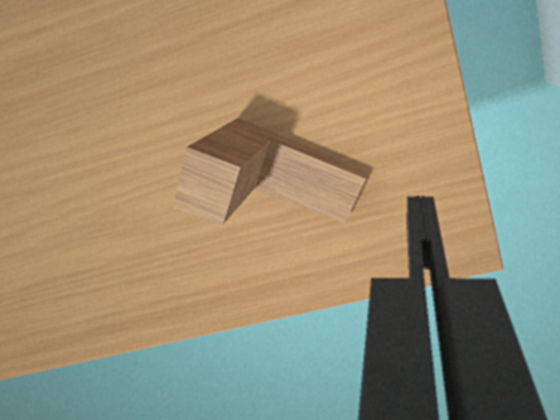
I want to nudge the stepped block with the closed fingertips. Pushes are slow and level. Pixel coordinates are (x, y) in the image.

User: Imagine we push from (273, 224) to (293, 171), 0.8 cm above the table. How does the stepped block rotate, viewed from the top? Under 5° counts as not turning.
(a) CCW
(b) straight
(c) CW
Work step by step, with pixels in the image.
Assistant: In the image, it goes mostly up.
The center of mass is at (262, 171). Projected to the push's height, it's at (270, 163).
The push's line passes right of the center of mass.
Pushing up, right of the center of mass, turns it counterclockwise.
Answer: a
